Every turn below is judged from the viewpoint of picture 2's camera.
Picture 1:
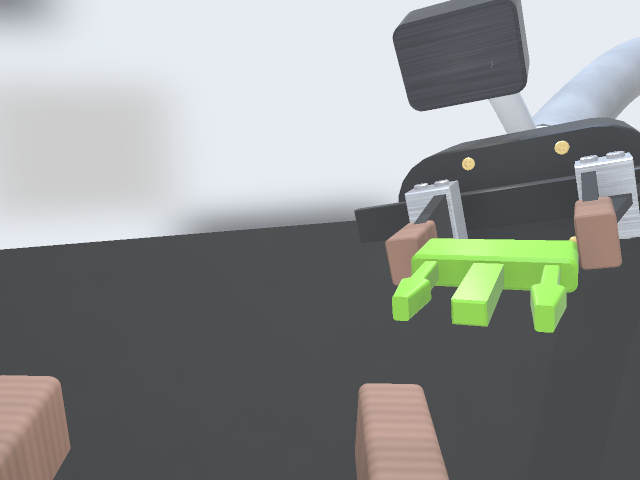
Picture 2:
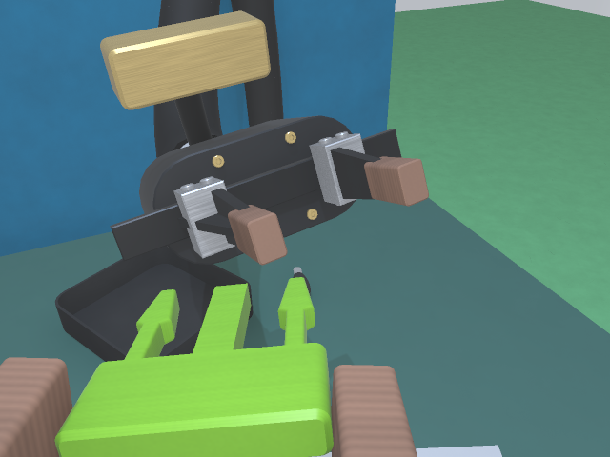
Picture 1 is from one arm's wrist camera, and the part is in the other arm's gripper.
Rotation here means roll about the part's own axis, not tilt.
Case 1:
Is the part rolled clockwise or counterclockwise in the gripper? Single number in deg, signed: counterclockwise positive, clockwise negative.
8
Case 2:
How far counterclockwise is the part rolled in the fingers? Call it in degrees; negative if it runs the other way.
8
